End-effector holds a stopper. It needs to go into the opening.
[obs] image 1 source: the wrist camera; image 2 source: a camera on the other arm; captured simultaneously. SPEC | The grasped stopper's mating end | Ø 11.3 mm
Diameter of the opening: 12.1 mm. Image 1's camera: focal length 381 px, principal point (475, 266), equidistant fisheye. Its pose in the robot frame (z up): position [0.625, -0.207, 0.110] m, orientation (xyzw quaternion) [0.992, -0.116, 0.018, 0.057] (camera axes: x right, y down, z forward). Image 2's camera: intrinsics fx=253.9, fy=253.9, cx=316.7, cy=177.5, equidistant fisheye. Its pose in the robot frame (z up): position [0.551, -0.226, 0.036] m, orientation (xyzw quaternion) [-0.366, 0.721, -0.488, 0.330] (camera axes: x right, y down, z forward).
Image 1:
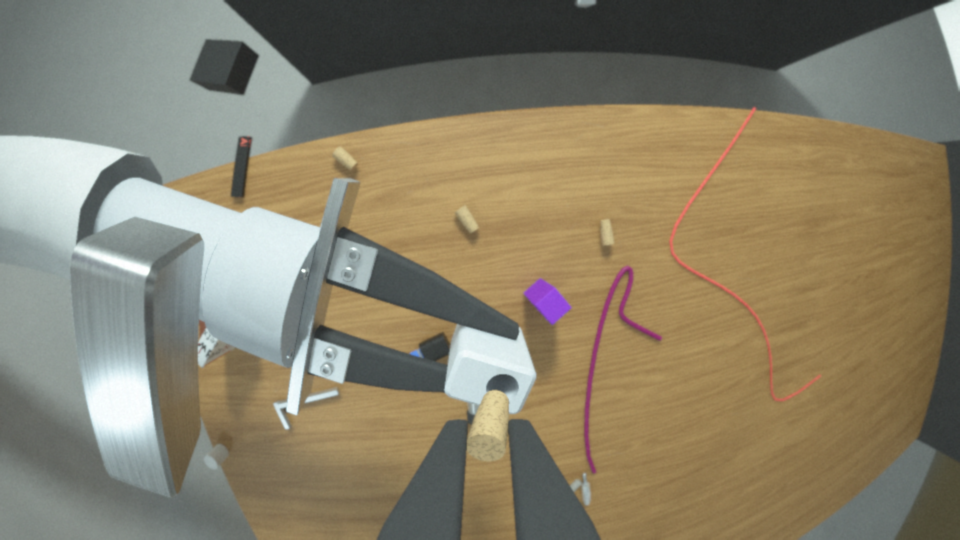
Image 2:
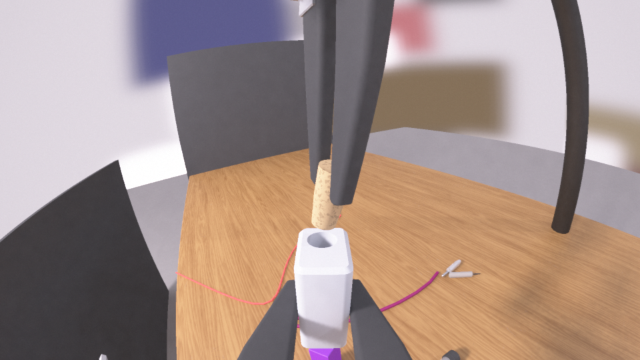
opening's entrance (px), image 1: (502, 388)
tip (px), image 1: (495, 400)
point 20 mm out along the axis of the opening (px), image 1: (506, 418)
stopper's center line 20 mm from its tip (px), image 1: (486, 441)
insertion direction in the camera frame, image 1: [-0.01, -0.20, 0.98]
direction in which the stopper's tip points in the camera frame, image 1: [0.18, -0.33, 0.93]
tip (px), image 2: (323, 222)
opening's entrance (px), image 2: (322, 239)
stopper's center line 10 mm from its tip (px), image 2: (329, 200)
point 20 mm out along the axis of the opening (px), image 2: (321, 193)
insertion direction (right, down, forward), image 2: [0.02, 0.95, 0.32]
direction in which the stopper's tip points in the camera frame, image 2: [-0.17, 0.88, 0.43]
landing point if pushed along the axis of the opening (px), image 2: (323, 243)
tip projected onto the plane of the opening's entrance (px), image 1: (494, 387)
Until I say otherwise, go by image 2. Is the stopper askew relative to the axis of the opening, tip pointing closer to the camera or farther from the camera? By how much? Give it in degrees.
farther, 7°
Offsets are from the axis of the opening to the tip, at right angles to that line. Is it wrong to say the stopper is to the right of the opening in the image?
No
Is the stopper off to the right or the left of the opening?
It's off to the right.
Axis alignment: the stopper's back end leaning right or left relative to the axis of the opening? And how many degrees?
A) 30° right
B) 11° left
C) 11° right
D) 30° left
C
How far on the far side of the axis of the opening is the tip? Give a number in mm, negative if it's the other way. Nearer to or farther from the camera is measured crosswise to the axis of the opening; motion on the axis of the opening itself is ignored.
-3
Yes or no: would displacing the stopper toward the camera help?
No
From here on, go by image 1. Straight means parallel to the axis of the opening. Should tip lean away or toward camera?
away
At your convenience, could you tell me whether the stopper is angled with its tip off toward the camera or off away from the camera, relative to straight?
Toward
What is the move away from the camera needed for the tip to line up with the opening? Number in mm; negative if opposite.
1
